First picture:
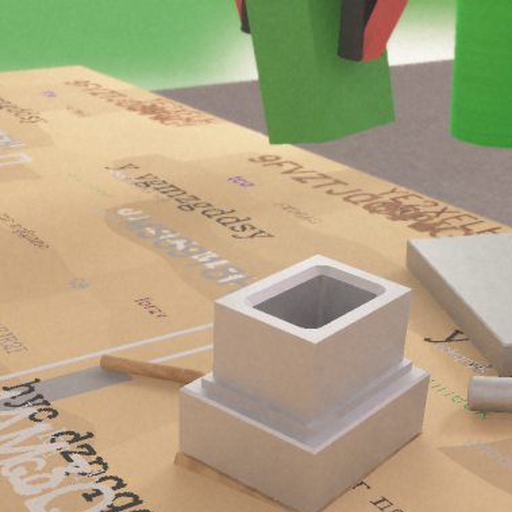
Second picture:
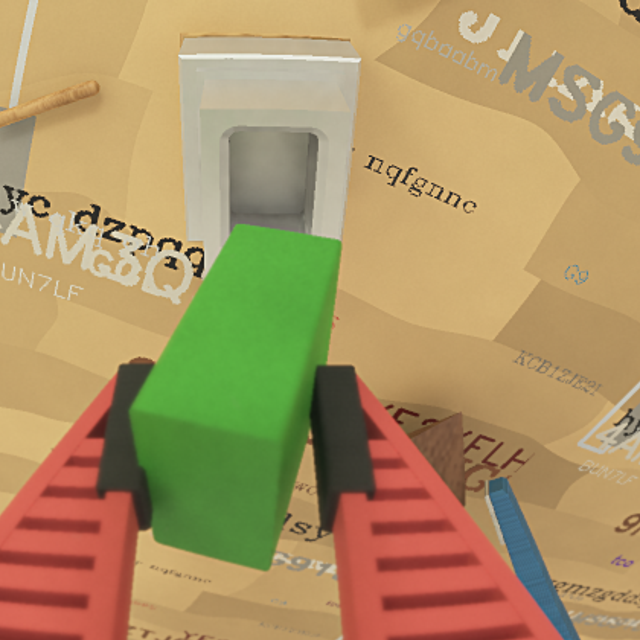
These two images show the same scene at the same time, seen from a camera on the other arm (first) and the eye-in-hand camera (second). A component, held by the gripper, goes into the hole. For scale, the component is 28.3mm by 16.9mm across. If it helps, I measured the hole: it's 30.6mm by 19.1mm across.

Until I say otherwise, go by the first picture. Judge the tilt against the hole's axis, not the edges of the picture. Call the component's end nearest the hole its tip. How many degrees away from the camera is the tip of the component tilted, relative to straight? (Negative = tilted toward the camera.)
-9°
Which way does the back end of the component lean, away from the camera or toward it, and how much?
Away from the camera, 9 degrees.
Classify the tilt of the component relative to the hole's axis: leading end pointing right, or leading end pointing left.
Right
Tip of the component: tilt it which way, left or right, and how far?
13° to the left
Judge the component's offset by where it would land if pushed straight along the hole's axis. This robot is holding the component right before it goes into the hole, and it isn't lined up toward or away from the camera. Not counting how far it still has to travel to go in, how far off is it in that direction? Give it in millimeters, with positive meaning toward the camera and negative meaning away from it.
-1.6 mm
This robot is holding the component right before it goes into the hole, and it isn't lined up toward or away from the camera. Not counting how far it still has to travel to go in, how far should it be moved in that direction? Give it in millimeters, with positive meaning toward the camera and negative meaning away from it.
+1.6 mm
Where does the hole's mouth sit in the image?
[316, 294]
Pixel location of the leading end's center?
[334, 132]
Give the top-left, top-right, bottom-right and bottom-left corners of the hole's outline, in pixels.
[248, 301], [322, 266], [381, 288], [310, 326]
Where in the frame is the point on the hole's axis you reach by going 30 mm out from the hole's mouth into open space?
[325, 179]
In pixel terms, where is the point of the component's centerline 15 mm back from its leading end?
[324, 64]
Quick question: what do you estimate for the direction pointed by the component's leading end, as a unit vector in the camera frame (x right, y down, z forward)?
[0.13, 0.91, 0.39]
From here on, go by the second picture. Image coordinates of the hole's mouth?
[272, 199]
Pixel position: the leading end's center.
[283, 304]
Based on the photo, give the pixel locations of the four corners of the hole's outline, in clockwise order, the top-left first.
[228, 134], [320, 136], [310, 257], [229, 256]
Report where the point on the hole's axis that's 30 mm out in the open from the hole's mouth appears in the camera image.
[279, 276]
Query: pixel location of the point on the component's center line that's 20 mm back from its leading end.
[251, 387]
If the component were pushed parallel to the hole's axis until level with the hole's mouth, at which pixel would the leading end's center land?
[272, 191]
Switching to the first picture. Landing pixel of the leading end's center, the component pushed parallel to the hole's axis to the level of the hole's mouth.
[321, 292]
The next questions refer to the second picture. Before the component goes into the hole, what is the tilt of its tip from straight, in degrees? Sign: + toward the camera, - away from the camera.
-2°
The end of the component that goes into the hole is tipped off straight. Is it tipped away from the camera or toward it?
away
